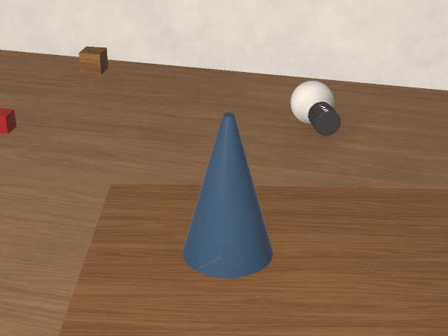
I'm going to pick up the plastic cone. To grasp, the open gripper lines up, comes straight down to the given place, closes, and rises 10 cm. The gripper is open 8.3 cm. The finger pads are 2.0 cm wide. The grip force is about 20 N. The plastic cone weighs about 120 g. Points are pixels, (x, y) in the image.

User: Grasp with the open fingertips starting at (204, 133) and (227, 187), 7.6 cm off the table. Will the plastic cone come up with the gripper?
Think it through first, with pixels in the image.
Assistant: Way in: clear.
The fingers overlap it by 3.1 cm from their tips.
Width at the pads: 2.3 cm
Once gripped, the pads press on it about 15° from head-on.
Weight: about 120 g
Center of mass: (227, 215), 0.5 cm horizontally from the middle of where it's gripped
The pads can hold that.
Answer: Yes.
